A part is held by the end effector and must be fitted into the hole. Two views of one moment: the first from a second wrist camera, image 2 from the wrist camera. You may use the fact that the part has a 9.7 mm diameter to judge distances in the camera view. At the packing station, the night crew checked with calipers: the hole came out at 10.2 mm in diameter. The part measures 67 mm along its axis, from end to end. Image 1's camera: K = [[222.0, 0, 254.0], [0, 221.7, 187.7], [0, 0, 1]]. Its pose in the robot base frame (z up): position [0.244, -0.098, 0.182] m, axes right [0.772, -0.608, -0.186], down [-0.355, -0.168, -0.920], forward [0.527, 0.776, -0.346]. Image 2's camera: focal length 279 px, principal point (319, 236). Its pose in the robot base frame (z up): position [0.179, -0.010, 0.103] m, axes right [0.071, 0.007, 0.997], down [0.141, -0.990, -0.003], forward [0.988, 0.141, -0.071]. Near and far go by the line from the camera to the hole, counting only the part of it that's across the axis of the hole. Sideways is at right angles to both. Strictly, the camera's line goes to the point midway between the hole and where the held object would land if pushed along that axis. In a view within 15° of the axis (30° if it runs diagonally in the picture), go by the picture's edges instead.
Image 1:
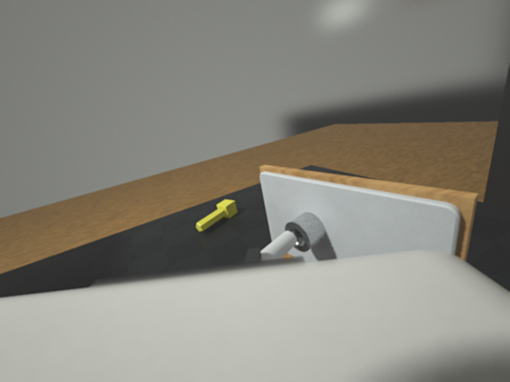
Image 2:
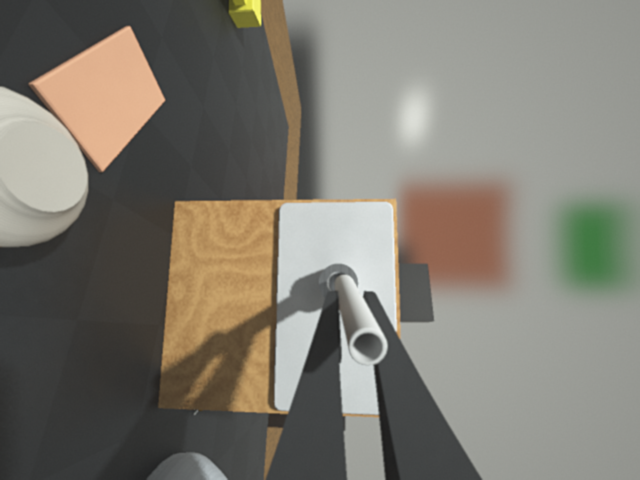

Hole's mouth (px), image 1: (296, 237)
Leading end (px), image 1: (289, 238)
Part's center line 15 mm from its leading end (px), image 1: (274, 251)
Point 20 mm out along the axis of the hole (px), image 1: (272, 253)
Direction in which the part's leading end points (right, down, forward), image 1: [0.64, -0.32, 0.70]
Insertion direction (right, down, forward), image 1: [0.77, -0.35, 0.53]
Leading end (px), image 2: (344, 284)
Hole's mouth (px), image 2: (338, 283)
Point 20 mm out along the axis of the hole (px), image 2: (338, 284)
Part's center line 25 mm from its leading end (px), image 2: (349, 299)
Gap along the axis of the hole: 6.3 mm
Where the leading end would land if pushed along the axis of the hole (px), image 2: (343, 284)
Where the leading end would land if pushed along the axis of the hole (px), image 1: (296, 233)
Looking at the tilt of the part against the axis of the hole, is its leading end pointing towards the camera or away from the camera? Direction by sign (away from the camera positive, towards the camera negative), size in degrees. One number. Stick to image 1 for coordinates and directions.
11
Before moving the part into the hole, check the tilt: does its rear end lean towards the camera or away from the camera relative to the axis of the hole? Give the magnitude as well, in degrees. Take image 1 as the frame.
11 deg towards
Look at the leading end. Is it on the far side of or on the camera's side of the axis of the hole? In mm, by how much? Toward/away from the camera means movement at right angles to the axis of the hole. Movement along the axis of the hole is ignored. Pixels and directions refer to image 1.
2.3 mm to the camera's side
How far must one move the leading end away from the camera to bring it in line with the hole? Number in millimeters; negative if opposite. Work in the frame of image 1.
2.3
